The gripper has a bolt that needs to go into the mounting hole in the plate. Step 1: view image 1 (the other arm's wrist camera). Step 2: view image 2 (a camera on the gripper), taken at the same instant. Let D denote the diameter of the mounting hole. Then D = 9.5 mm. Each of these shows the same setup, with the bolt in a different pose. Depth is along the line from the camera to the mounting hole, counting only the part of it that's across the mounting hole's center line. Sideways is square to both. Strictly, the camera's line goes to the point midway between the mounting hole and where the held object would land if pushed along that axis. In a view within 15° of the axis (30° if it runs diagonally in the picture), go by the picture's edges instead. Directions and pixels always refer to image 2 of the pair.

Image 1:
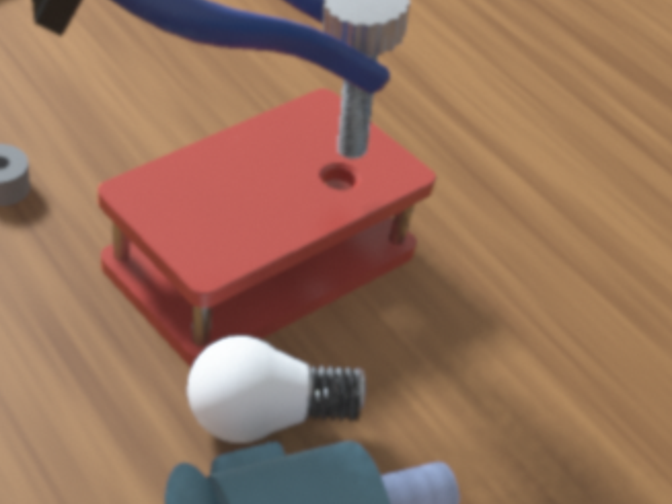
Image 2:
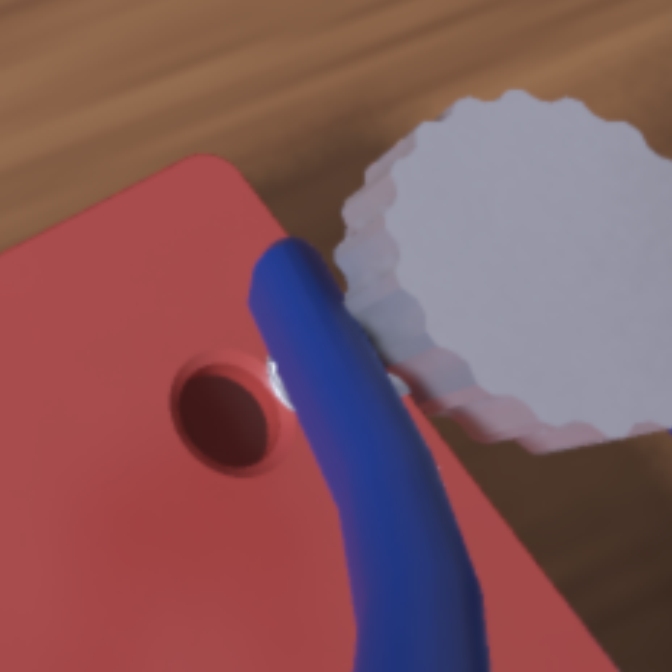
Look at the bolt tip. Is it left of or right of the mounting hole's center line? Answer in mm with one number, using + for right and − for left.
4.1

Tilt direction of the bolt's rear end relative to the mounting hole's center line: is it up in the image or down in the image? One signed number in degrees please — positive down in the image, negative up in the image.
6

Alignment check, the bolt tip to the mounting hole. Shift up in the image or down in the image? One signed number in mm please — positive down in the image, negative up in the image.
0.4

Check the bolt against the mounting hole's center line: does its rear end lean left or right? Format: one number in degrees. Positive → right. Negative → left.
1
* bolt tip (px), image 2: (311, 373)
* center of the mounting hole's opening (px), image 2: (232, 411)

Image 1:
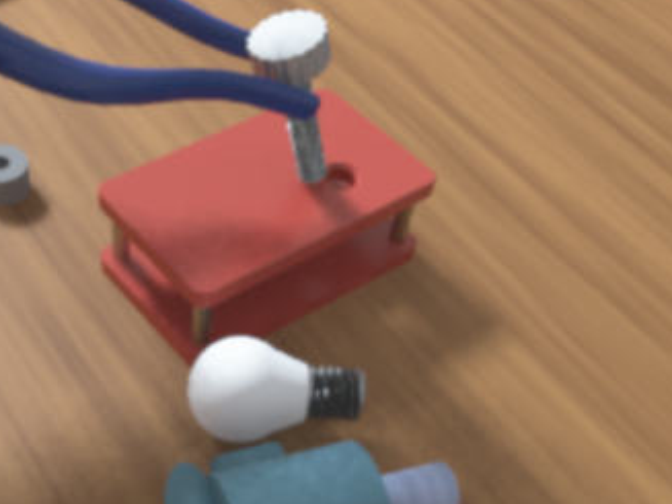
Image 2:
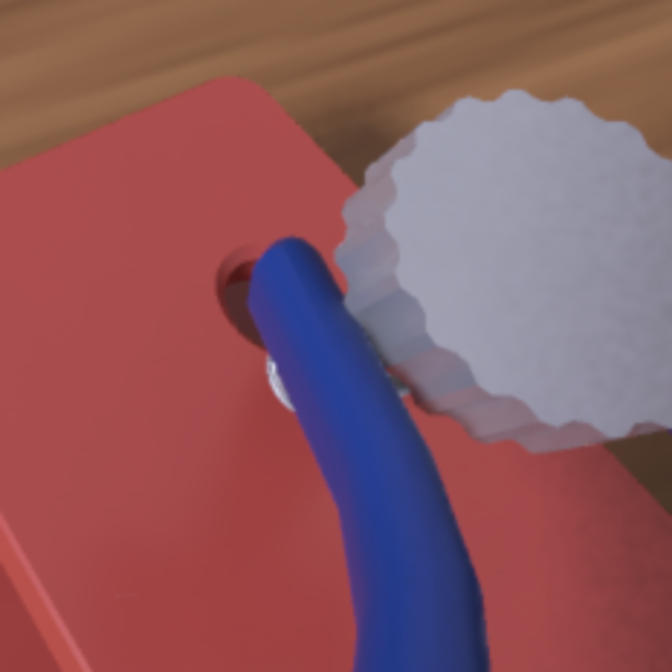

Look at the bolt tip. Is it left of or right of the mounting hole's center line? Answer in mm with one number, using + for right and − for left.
5.4

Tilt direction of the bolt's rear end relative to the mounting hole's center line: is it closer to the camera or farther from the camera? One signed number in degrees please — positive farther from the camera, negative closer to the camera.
-14

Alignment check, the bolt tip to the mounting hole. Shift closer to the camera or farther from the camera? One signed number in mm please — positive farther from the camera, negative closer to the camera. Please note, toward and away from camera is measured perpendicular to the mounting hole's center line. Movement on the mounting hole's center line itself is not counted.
5.7

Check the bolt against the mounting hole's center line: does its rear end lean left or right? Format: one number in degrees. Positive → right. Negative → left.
8
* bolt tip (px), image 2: (311, 373)
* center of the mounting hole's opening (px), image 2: (279, 298)
